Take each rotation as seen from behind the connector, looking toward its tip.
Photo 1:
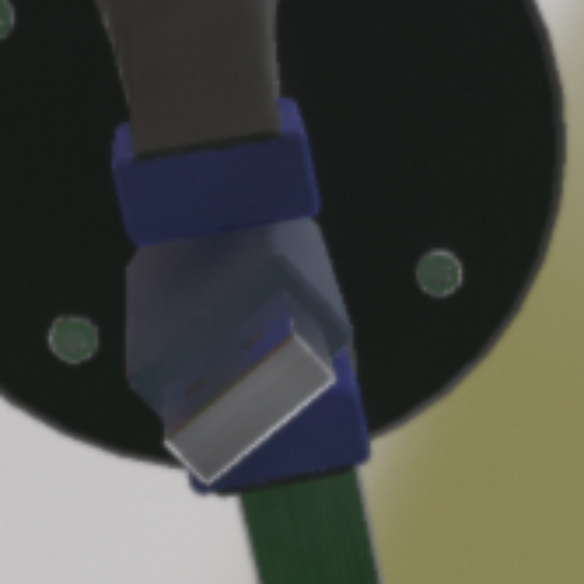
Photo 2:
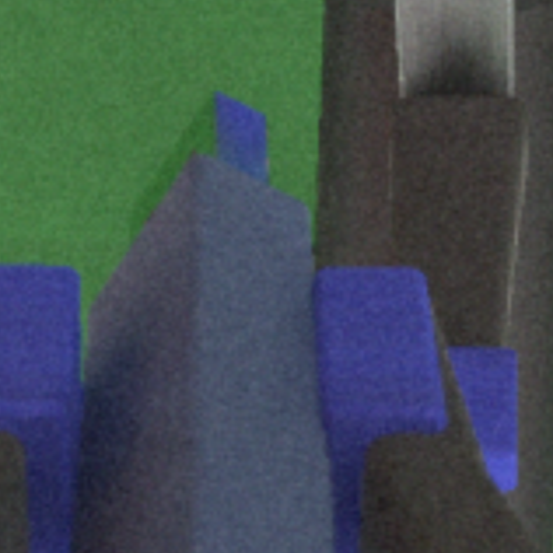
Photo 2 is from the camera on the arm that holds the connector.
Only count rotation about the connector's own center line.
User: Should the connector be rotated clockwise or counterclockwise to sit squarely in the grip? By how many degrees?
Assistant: counterclockwise, 30°

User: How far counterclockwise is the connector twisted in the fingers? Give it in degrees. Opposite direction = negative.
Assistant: -30
